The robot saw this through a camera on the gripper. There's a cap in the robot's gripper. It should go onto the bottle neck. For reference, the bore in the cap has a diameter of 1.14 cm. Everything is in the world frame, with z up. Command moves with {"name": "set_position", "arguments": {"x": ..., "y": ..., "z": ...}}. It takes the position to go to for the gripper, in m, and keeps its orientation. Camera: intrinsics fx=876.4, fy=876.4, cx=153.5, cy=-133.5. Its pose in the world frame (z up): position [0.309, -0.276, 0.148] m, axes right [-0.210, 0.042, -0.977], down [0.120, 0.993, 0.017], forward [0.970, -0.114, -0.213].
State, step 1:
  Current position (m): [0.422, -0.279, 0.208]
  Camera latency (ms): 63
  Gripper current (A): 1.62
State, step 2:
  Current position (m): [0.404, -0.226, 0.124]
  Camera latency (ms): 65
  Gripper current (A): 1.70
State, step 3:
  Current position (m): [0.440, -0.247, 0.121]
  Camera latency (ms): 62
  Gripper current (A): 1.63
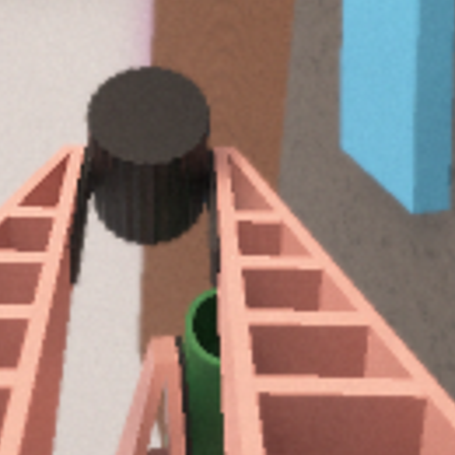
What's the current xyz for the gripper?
[0.440, -0.247, 0.121]
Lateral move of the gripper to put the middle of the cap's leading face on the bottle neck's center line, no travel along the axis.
{"name": "set_position", "arguments": {"x": 0.424, "y": -0.234, "z": 0.115}}
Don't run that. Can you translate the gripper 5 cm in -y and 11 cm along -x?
{"name": "set_position", "arguments": {"x": 0.330, "y": -0.297, "z": 0.121}}
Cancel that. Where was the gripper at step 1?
[0.422, -0.279, 0.208]
